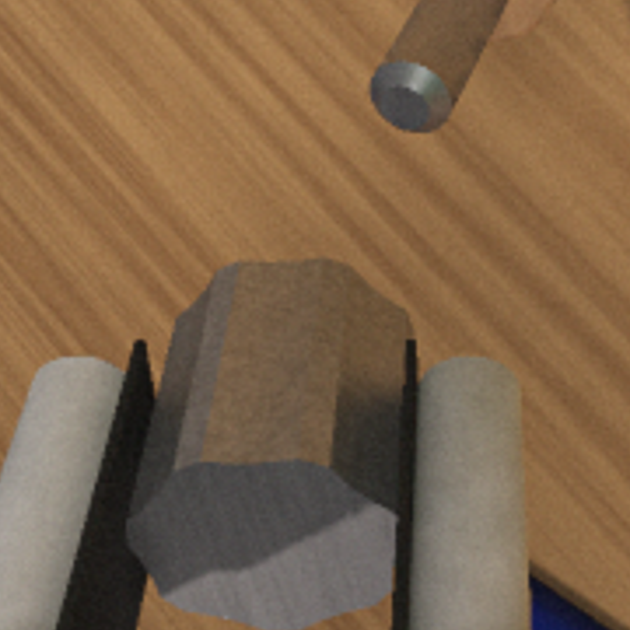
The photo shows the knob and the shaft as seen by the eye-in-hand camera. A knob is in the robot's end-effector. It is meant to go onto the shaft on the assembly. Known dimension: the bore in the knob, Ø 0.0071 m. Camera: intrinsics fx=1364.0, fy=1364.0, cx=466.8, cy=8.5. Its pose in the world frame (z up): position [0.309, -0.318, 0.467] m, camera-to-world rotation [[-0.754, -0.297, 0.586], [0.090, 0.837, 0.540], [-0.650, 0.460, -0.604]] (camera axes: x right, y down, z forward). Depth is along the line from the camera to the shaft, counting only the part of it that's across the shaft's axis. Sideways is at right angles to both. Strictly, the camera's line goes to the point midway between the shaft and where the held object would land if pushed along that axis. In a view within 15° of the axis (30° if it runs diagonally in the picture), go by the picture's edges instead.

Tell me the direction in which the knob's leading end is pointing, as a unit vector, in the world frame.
[0.65, 0.00, -0.76]
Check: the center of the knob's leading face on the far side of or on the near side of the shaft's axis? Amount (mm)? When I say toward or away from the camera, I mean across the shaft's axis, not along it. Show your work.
Leading end at (295,339), shaft at (404,108)
Gap along the axis ≈ 19.3 mm
Pushed straight on, it lands at (388,169)
Its miss has a component of 61.8 px to the far side
Scale that way ≈ 9.41 px/mm
Offset = 61.8 / 9.41 = 6.6 mm
Answer: far side, 6.6 mm
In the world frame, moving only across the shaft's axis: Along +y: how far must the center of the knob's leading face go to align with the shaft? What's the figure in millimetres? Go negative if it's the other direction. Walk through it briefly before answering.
Move right ≈ -1.3 mm, along [-0.80, 0.48, -0.35]
Move to the far side ≈ -6.6 mm, along [0.43, 0.87, 0.22]
y: -1.3 × 0.48 + -6.6 × 0.87 = -6.4 mm
Answer: -6.4
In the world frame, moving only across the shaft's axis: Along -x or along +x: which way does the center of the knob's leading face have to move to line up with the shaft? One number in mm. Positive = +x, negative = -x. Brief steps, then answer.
Move right ≈ -1.3 mm, along [-0.80, 0.48, -0.35]
Move to the far side ≈ -6.6 mm, along [0.43, 0.87, 0.22]
x: -1.3 × -0.8 + -6.6 × 0.43 = -1.8 mm
Answer: -1.8
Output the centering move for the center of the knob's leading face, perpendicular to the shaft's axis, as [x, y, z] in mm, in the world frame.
[-1.8, -6.4, -1.0]
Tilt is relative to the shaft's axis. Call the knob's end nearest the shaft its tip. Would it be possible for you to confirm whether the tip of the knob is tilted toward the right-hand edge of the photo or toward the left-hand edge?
It is tilted toward the left-hand edge.
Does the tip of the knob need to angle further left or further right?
Further right
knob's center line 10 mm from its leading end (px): (279,458)
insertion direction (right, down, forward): [0.29, -0.51, 0.81]
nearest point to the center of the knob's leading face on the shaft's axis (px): (310,274)
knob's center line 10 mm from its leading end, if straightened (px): (234,452)
